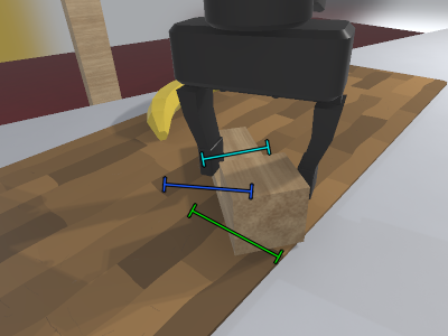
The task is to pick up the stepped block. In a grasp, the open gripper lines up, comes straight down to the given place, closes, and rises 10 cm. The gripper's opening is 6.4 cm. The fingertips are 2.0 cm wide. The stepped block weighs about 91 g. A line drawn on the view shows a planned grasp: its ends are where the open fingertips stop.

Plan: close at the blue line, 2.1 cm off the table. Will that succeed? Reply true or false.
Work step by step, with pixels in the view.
Open fingertips: [164, 184] and [251, 191]
Way in: a finger hits the stepped block at [250, 172].
Answer: false
